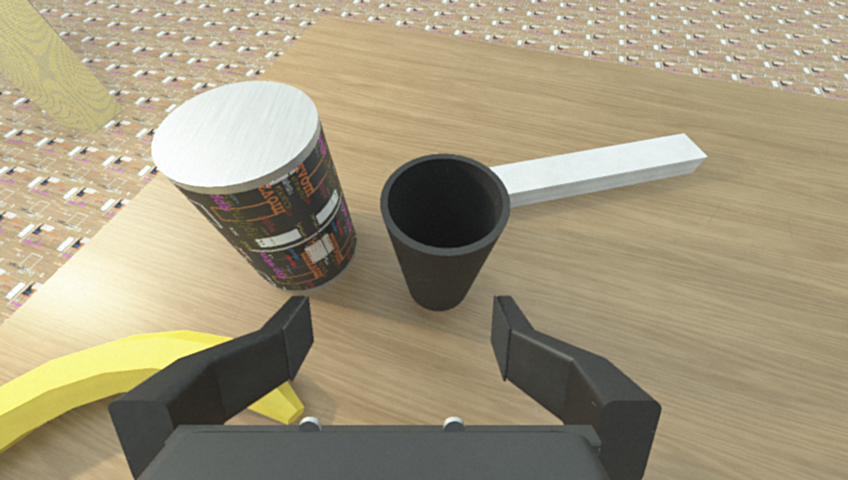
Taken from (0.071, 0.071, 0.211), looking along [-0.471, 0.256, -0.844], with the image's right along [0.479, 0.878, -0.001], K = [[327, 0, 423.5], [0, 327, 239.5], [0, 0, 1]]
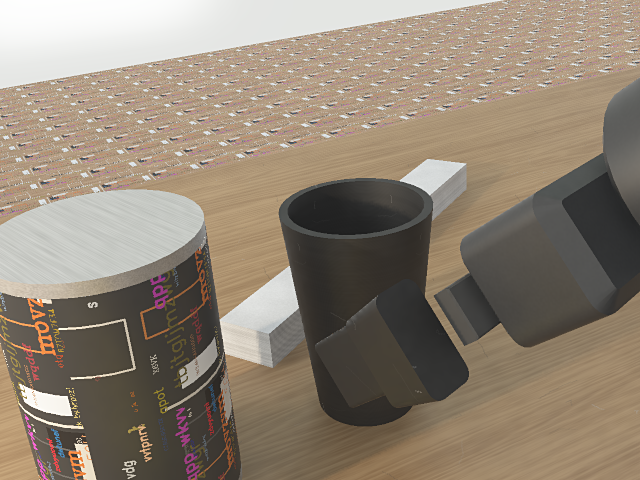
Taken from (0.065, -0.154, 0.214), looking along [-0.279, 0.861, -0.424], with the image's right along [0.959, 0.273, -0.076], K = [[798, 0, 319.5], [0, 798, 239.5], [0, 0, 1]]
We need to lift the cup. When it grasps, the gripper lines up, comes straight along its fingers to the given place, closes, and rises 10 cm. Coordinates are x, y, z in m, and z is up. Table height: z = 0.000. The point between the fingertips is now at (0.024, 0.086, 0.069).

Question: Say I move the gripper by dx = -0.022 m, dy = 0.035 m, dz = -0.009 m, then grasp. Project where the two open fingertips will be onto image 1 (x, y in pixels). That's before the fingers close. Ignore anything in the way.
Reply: (368, 258) and (520, 257)

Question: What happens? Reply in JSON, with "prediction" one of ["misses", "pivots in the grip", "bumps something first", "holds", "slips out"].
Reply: {"prediction": "holds"}
